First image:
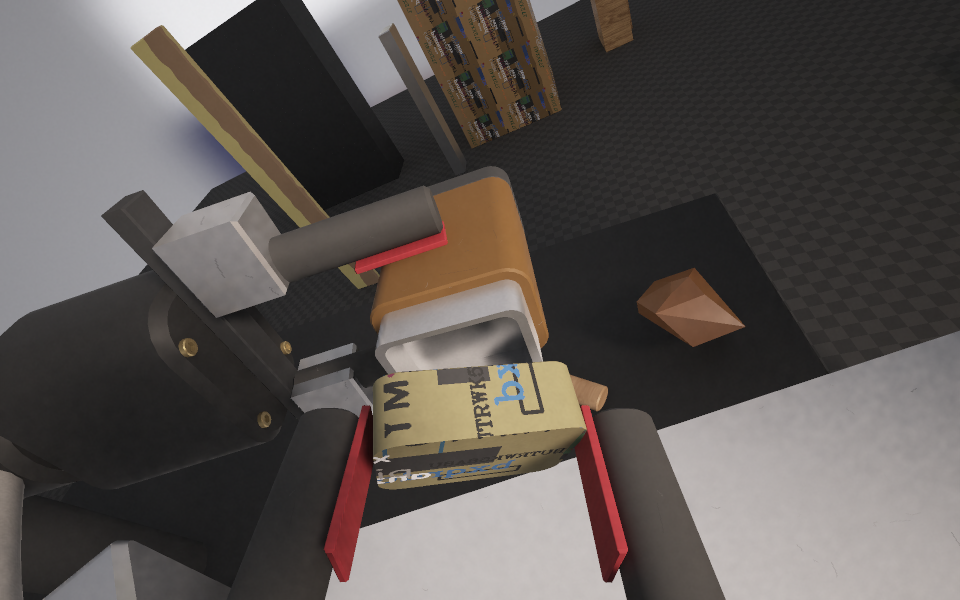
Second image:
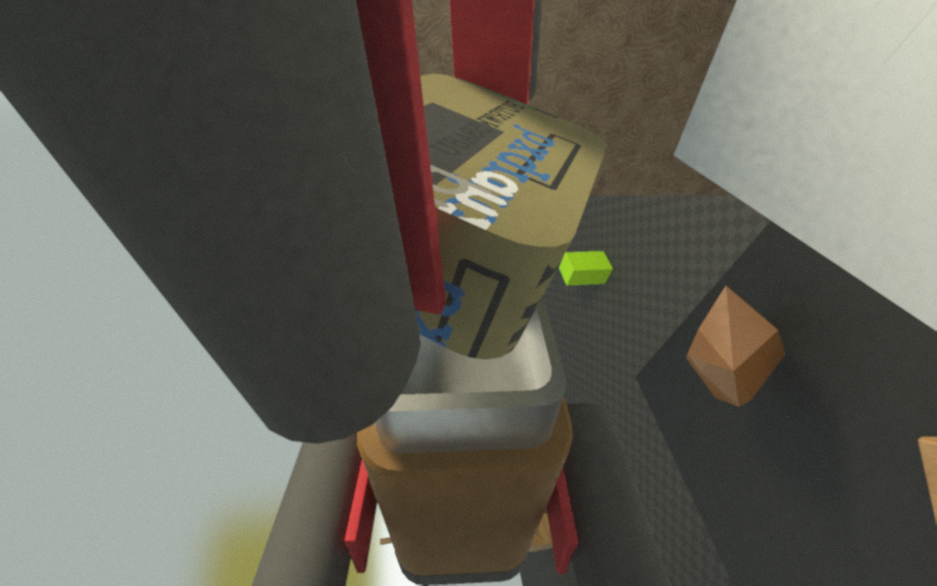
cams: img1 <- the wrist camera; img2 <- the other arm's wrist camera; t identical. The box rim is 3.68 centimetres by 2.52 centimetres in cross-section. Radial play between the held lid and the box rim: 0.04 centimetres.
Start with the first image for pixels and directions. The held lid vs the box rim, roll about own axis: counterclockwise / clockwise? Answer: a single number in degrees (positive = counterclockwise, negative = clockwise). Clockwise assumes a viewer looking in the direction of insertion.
-25
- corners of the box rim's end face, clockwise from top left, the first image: [368, 348], [522, 306], [547, 376], [413, 408]
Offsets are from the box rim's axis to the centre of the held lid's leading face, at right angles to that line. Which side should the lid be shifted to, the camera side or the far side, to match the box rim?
The far side, 1.9 mm.
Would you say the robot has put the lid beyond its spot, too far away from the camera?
No
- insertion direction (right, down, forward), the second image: [-0.01, 0.73, 0.68]
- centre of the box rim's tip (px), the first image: [462, 362]
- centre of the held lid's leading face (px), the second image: [451, 230]
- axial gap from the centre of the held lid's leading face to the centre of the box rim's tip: 11.4 mm
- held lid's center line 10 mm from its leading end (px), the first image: [475, 442]
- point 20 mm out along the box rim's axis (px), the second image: [462, 179]
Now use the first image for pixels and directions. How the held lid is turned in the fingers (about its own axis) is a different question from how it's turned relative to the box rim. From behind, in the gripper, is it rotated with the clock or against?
with
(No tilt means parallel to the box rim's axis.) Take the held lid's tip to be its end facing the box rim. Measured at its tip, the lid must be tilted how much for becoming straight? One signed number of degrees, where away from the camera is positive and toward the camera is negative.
+13°
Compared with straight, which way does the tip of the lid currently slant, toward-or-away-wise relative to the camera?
Toward the camera
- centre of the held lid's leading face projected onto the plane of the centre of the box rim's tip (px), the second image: [452, 291]
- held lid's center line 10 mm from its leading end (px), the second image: [471, 162]
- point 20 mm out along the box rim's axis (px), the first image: [463, 437]
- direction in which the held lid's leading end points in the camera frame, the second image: [-0.26, 0.74, 0.62]
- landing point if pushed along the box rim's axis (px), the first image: [467, 357]
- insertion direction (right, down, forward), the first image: [-0.03, -0.64, 0.77]
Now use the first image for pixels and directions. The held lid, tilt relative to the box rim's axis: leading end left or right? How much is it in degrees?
left, 7°
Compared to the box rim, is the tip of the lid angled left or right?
Left.
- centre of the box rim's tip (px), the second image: [461, 299]
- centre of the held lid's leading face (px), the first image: [468, 396]
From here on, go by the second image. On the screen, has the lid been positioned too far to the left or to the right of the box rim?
It has been positioned too far to the left.
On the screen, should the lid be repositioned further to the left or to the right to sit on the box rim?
It should be repositioned further to the right.
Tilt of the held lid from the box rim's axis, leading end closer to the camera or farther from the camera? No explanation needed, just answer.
closer
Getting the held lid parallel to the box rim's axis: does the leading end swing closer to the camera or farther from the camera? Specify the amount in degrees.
farther, 3°
